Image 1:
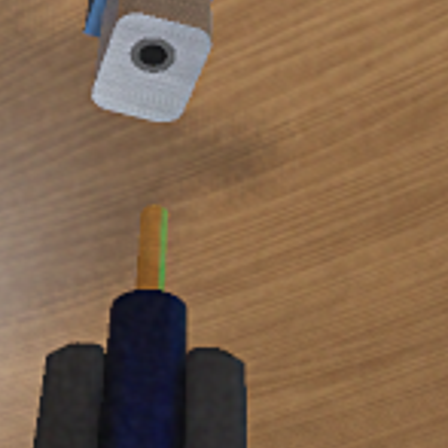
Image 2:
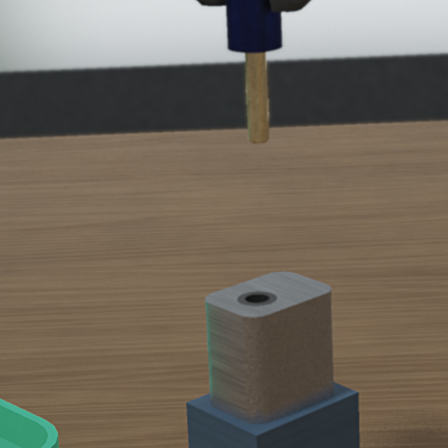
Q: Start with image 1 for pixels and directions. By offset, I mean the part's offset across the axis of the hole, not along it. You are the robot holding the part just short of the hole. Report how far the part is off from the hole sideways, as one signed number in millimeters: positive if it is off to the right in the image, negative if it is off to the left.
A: +1.7 mm
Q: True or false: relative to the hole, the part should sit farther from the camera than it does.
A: False
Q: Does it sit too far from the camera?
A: Yes.
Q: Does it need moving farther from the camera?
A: No.
